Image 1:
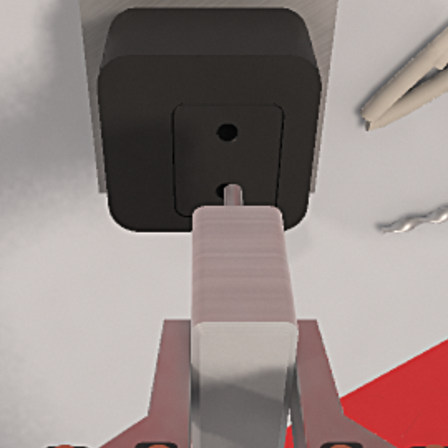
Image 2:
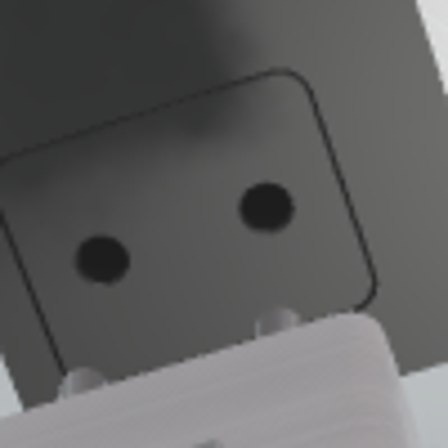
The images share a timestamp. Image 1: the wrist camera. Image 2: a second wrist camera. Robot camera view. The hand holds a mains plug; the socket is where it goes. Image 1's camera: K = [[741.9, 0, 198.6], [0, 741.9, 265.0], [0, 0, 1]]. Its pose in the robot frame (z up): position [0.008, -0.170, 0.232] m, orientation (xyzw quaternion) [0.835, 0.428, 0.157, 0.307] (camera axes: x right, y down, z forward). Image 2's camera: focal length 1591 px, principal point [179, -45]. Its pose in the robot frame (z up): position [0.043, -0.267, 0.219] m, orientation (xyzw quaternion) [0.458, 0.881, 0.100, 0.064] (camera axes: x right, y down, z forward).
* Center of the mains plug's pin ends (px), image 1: [231, 222]
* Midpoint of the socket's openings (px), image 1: [226, 163]
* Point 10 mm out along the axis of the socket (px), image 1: [227, 184]
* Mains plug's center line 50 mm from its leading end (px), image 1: [240, 375]
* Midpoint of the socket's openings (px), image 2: [183, 235]
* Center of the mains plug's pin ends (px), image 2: [181, 356]
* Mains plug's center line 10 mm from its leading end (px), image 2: [178, 412]
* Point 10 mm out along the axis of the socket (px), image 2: [181, 274]
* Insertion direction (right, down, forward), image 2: [0.02, -0.24, 0.97]
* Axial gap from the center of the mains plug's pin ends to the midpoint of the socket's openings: 27 mm
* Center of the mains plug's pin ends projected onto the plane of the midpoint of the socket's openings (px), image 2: [186, 238]
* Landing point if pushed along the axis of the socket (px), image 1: [228, 163]

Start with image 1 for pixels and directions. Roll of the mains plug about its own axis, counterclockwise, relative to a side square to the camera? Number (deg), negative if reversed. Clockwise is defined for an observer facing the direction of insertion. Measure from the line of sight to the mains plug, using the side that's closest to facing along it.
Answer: -4
